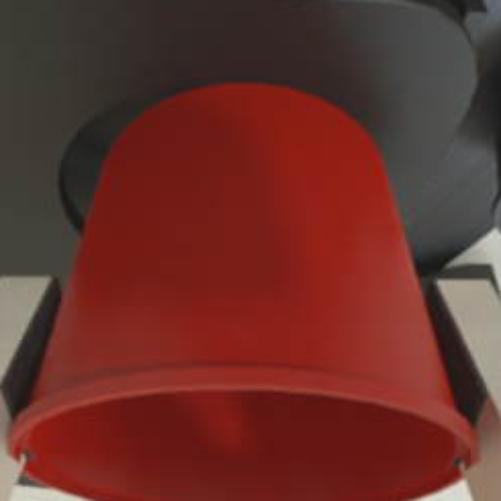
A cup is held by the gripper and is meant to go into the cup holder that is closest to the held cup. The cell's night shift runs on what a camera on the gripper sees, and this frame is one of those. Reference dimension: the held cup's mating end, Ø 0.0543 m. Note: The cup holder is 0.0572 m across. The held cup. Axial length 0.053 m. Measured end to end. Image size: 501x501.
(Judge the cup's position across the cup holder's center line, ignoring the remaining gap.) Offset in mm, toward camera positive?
2.4 mm
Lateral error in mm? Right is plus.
7.4 mm
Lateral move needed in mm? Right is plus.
-7.4 mm
